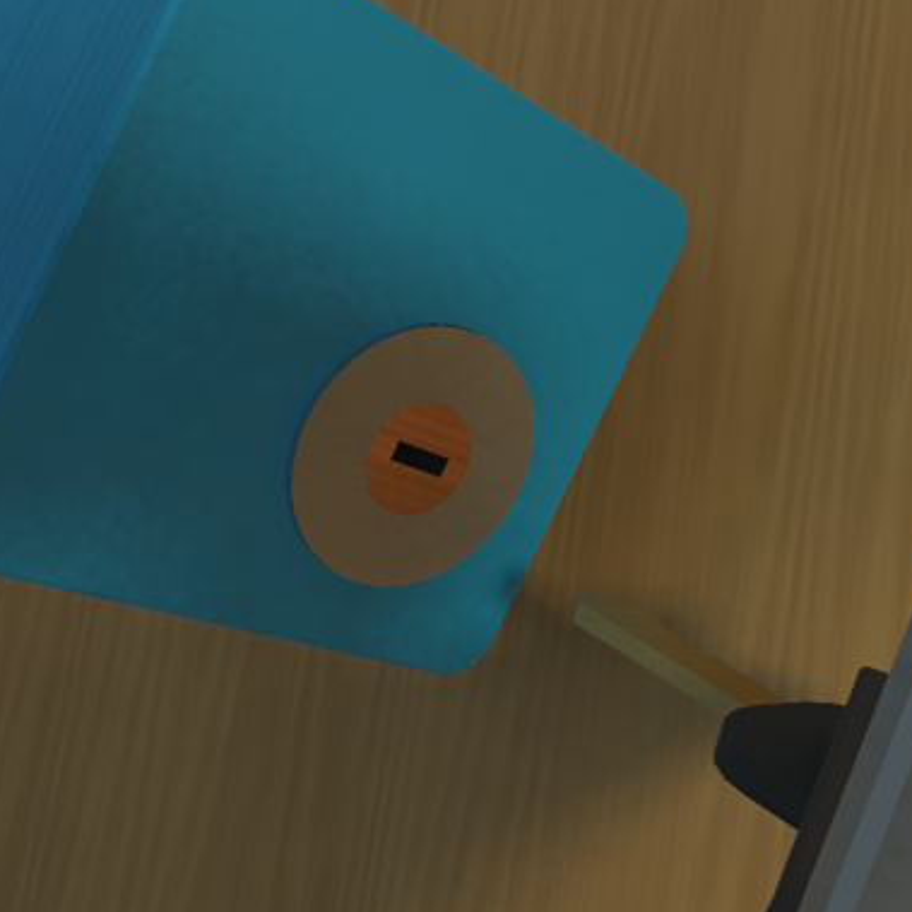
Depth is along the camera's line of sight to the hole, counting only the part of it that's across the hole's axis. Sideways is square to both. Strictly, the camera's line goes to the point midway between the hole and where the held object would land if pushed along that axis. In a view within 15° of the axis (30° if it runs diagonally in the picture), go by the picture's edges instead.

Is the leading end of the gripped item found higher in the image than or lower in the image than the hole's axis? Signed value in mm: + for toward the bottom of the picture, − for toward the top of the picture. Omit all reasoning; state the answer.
+3.6
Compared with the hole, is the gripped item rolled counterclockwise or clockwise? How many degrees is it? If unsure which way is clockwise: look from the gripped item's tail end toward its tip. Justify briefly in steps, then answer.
Across its tip, its midline runs from (580, 609) to (586, 590)
Matched to the hole, that would run from (578, 609) to (587, 590)
So it's rolled about 12° counterclockwise
Final answer: 12° counterclockwise
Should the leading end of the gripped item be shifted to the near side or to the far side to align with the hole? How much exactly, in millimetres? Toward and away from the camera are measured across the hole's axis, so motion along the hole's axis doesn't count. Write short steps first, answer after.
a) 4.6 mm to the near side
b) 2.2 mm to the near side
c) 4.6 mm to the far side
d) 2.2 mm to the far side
Tip at (583, 600), hole at (419, 459)
Gap along the axis ≈ 26.6 mm
Pushed straight in, it lands at (429, 505)
Its miss has a component of 33.4 px to the far side
Scale that way ≈ 7.33 px/mm
Offset = 33.4 / 7.33 = 4.6 mm
Final answer: a
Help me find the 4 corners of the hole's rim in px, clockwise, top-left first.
(398, 440), (449, 458), (440, 477), (389, 459)
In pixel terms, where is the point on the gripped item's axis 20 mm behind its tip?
(717, 683)
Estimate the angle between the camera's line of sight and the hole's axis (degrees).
40
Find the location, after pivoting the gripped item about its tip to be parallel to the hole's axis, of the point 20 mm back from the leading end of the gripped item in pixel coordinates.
(717, 683)
